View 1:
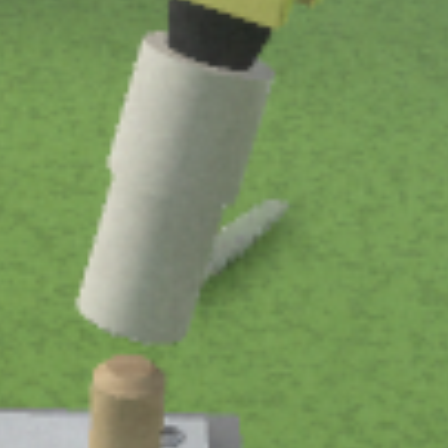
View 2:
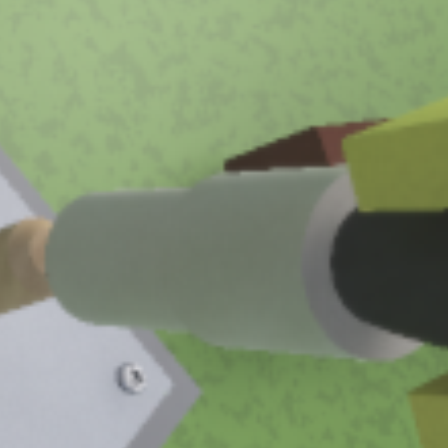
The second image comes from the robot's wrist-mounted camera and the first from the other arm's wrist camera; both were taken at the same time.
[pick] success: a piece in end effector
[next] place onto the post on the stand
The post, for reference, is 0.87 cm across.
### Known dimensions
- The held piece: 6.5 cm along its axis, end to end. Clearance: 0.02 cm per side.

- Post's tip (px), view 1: (130, 366)
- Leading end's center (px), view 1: (131, 319)
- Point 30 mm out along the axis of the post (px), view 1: (143, 136)
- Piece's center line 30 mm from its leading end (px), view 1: (201, 82)
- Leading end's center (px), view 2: (99, 258)
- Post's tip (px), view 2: (52, 253)
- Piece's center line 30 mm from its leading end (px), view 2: (345, 261)
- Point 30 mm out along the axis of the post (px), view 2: (291, 165)
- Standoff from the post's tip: 5.0 mm
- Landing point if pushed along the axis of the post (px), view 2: (65, 270)
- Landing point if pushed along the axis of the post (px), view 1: (129, 356)
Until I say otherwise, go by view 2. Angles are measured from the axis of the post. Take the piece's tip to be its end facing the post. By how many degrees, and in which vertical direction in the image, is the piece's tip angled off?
13° up
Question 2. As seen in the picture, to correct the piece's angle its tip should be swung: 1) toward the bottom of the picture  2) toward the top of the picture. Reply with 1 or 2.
1
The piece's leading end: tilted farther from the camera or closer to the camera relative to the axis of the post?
Farther
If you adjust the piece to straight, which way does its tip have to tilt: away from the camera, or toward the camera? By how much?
Toward the camera, 9 degrees
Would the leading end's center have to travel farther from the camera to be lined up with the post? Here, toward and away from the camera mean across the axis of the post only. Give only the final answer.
No
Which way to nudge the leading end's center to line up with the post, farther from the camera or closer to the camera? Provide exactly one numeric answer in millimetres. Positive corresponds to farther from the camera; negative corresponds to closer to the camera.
-0.9
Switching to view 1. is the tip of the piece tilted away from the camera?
no
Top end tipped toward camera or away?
away
